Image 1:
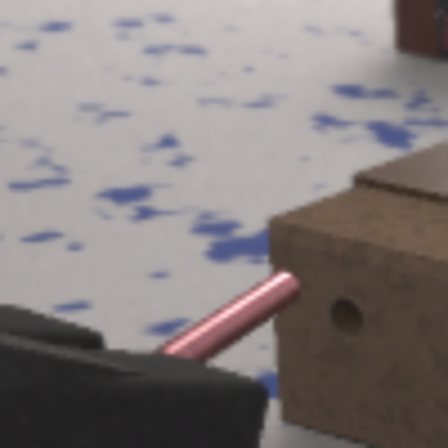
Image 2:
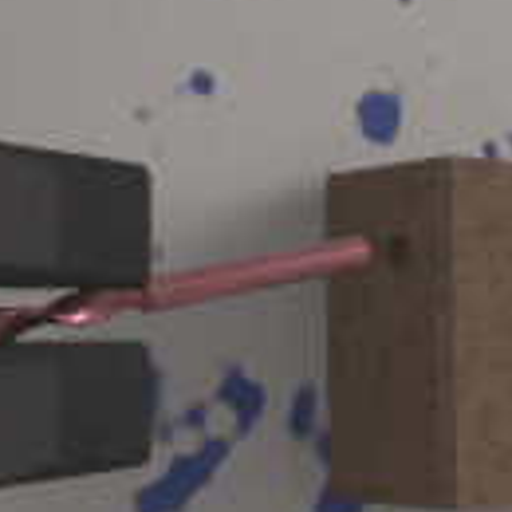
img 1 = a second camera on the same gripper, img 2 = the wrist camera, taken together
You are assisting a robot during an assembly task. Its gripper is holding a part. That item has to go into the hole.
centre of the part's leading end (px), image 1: (285, 287)
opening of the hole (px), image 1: (346, 316)
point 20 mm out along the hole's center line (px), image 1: (191, 392)
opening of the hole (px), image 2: (397, 252)
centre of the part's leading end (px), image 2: (361, 251)
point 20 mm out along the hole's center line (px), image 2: (219, 244)
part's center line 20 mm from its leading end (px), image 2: (167, 291)
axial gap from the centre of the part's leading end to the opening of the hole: 8.6 mm
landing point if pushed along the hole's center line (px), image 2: (433, 254)
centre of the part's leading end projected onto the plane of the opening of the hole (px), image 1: (348, 260)

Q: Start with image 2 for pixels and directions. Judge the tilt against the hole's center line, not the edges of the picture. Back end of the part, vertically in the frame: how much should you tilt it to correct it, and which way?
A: 12°, up

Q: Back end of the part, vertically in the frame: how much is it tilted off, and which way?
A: 12°, down

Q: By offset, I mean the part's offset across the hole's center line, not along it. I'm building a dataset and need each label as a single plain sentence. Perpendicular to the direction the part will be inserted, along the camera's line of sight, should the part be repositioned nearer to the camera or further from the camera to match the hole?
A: It should be repositioned further from the camera.

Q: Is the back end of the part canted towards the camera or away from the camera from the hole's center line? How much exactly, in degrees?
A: 1° towards

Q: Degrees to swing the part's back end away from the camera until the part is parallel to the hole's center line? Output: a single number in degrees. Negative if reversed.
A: +1

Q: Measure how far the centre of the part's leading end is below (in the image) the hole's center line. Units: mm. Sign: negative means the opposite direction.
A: 0.0

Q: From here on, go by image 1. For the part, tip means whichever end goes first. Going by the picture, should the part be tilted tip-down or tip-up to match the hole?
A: tip-down

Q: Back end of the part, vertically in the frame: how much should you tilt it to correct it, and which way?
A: 6°, up
